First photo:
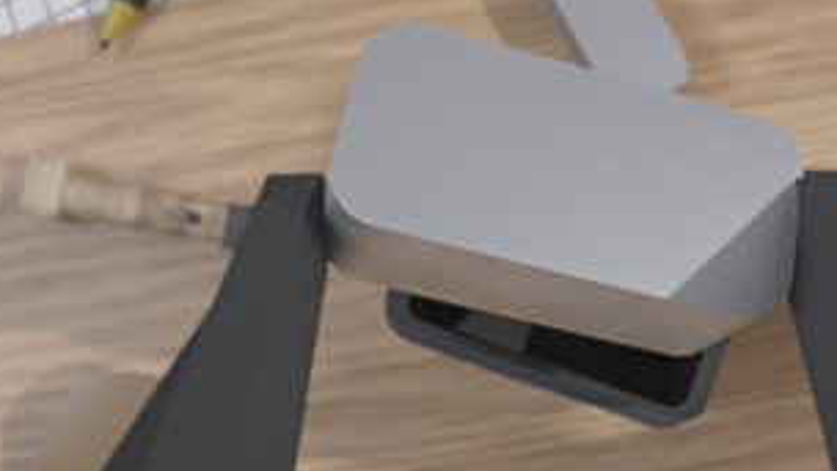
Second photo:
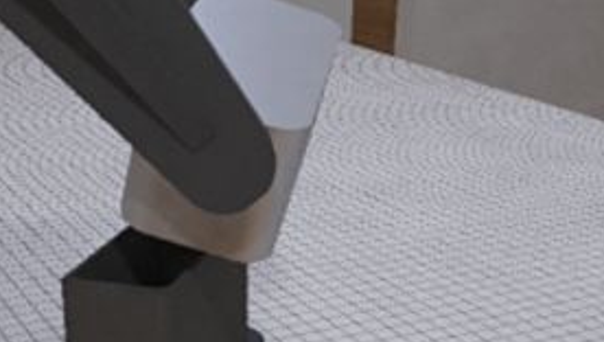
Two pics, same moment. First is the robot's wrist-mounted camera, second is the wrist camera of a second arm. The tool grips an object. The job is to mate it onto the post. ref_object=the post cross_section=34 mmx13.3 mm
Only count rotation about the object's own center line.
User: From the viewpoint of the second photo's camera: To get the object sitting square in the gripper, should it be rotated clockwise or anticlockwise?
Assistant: Anticlockwise
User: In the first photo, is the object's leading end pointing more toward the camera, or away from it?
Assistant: Away
